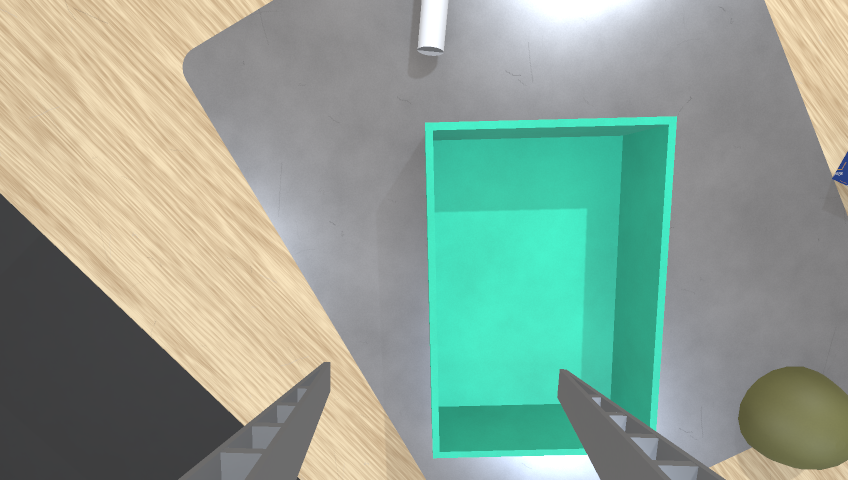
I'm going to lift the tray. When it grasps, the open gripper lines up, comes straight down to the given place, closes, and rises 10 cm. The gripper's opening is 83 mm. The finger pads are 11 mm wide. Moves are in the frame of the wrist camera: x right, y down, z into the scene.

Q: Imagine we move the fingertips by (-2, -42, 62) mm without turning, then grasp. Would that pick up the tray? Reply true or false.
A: false
